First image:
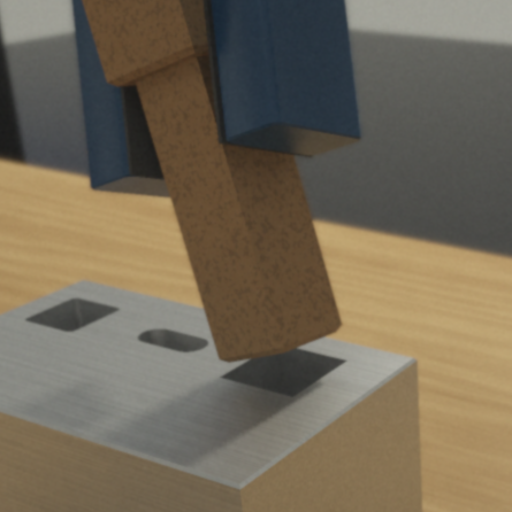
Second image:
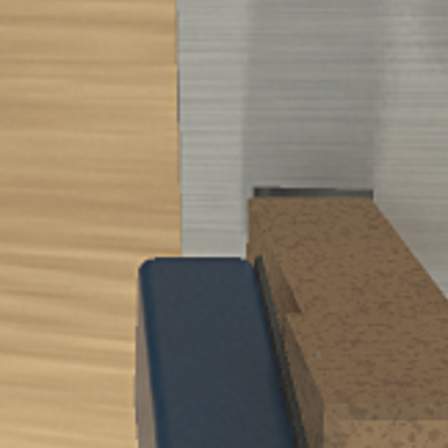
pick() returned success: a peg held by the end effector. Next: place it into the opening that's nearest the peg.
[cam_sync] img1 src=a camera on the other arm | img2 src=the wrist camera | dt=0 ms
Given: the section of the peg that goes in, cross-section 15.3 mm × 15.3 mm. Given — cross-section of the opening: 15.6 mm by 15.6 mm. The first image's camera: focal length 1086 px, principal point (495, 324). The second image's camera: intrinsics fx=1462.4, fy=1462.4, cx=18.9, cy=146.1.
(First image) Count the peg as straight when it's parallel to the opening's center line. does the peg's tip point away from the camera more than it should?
no
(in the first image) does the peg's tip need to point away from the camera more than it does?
yes
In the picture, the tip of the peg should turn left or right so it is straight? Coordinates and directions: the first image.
left
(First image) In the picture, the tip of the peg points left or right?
right
